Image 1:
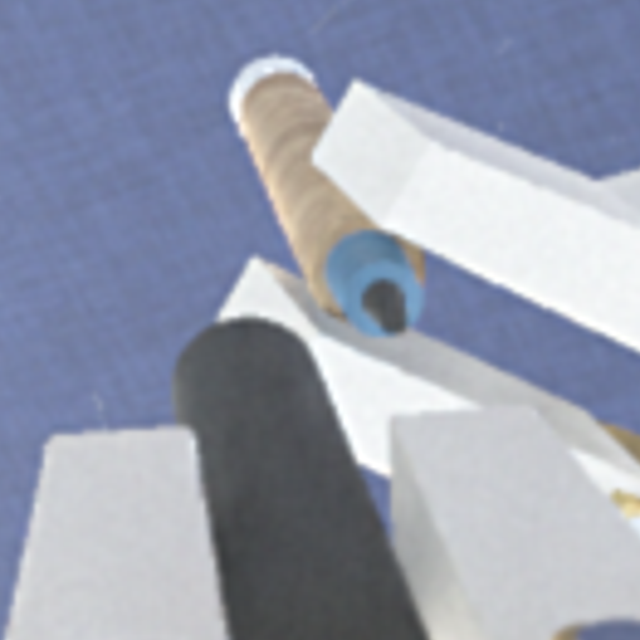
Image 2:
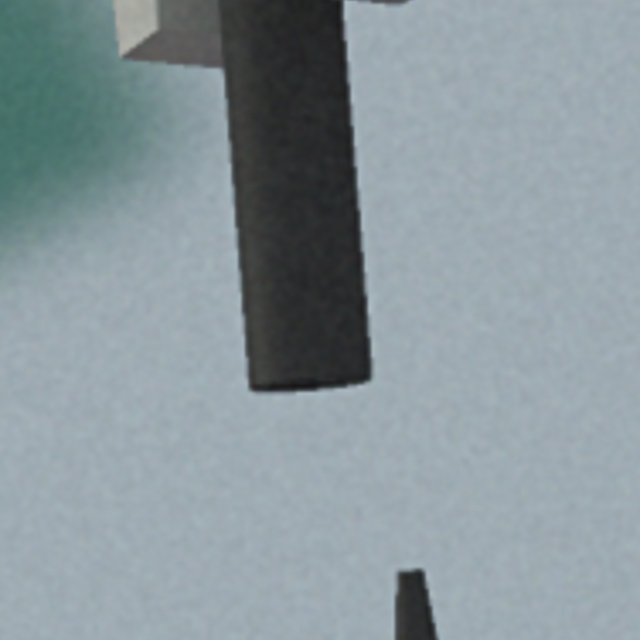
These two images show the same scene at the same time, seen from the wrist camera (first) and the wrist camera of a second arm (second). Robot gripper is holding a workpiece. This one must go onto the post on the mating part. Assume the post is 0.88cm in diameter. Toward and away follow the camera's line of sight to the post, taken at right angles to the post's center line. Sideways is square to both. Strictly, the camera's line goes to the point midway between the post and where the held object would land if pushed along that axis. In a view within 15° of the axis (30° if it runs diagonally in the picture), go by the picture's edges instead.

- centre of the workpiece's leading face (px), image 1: [246, 387]
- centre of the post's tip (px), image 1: [394, 322]
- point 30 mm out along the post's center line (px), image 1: [451, 427]
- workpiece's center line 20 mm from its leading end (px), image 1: [269, 468]
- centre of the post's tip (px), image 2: [410, 570]
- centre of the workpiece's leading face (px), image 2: [311, 386]
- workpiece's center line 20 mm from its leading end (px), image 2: [296, 197]
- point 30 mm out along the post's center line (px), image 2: [383, 256]
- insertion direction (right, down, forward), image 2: [0.08, 1.00, -0.02]
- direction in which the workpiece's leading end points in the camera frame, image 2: [0.08, 1.00, -0.02]
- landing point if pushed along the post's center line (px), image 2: [326, 571]
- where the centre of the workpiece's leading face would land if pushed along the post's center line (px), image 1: [229, 323]

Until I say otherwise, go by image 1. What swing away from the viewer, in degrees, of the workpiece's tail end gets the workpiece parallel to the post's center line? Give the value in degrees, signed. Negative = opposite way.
0

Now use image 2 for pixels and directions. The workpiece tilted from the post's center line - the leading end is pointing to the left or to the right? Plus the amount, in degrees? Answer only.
0 degrees

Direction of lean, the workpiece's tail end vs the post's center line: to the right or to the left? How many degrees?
0 degrees
